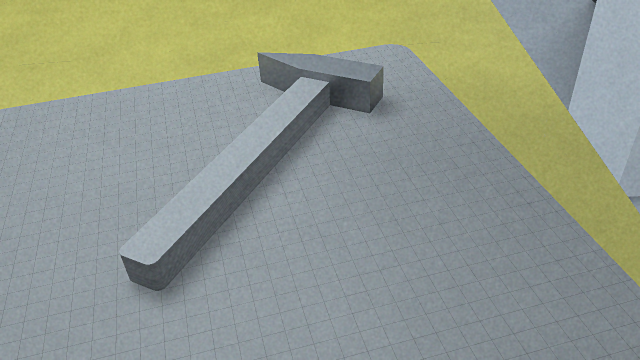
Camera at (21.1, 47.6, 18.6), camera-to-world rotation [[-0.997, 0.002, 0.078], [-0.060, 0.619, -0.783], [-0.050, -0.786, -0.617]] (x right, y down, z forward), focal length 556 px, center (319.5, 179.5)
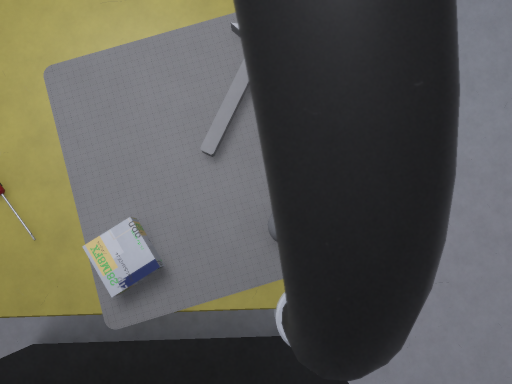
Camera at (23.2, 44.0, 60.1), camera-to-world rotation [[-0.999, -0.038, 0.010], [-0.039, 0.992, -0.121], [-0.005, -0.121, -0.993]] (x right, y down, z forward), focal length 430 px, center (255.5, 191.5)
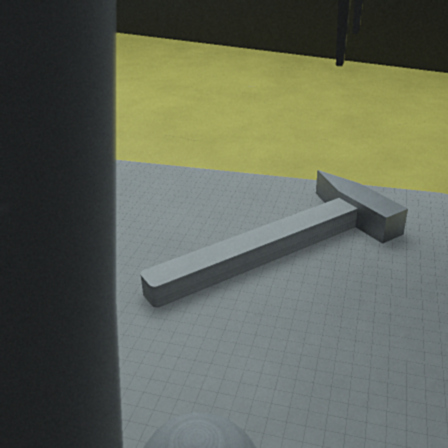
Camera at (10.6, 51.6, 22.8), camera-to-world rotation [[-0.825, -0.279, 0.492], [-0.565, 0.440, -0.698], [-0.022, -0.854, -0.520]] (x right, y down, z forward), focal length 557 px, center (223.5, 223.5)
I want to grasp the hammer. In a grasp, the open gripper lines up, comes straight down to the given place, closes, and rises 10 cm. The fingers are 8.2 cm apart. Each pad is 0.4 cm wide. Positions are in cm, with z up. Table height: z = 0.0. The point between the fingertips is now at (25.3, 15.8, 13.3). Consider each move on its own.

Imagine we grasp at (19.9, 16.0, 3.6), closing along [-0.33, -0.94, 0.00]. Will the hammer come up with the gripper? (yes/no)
no

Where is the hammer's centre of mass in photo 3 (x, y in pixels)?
(349, 211)

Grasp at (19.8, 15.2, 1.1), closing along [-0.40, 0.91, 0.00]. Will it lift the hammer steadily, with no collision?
No

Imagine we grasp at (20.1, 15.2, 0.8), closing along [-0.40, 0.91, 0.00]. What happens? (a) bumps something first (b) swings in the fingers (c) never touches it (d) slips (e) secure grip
d

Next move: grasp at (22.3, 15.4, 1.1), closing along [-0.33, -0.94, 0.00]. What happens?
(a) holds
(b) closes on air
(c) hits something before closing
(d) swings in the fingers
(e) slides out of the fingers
a

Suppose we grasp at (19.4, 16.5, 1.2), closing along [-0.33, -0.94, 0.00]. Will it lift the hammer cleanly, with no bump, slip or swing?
No

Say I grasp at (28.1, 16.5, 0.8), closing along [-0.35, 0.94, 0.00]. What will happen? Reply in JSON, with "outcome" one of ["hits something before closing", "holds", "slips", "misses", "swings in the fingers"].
{"outcome": "hits something before closing"}

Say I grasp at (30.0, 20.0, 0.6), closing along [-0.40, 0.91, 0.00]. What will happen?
A finger hits the hammer on the way in.
